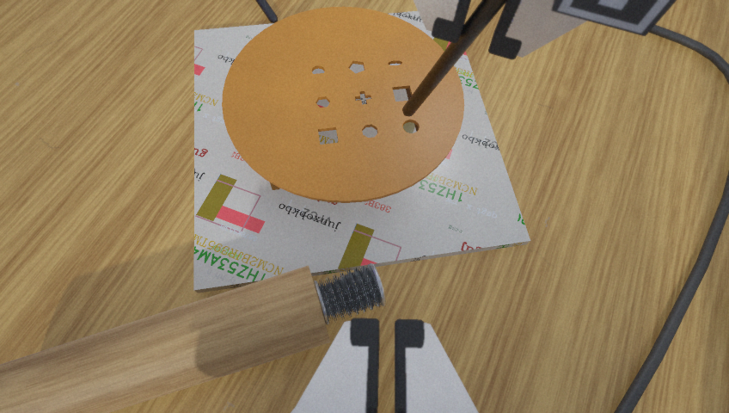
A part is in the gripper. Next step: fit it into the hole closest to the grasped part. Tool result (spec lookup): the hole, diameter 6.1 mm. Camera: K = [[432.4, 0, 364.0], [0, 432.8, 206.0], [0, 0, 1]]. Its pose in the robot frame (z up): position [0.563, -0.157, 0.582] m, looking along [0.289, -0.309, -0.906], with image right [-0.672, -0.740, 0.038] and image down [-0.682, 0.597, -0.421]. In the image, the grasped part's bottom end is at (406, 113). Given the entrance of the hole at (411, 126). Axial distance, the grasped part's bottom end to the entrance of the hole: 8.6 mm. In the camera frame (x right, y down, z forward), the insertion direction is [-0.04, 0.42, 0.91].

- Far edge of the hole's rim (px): (412, 119)
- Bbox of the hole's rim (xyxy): [403, 119, 418, 133]
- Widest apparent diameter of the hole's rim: 16 px
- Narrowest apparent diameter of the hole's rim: 13 px
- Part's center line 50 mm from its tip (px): (468, 33)
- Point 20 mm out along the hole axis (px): (419, 91)
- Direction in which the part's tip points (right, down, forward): [-0.22, 0.20, 0.95]
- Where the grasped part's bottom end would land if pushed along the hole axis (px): (403, 127)

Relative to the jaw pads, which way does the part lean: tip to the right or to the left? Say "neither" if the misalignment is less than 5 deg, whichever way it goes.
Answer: Left

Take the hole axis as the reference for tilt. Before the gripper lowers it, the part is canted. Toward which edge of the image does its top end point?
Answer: Right

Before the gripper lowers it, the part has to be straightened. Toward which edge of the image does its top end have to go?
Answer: Left

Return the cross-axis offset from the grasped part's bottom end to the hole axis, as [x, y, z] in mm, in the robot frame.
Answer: [-1.5, -2.6, 0.0]

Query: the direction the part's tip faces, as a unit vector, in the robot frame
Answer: [0.29, -0.01, -0.96]

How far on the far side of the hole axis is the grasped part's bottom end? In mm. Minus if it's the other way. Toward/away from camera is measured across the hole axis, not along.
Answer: -1.3

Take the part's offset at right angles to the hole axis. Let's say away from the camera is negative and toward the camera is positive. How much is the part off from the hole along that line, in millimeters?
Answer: +1.3 mm

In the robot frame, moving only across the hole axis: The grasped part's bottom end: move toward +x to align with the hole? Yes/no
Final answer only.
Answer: No

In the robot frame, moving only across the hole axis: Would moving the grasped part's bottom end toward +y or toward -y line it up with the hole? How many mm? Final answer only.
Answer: -y, 2.6 mm

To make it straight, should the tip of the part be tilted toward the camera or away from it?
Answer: The tip should be tilted 10° toward the camera.

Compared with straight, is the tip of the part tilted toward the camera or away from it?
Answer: The tip is tilted 10° away from the camera.
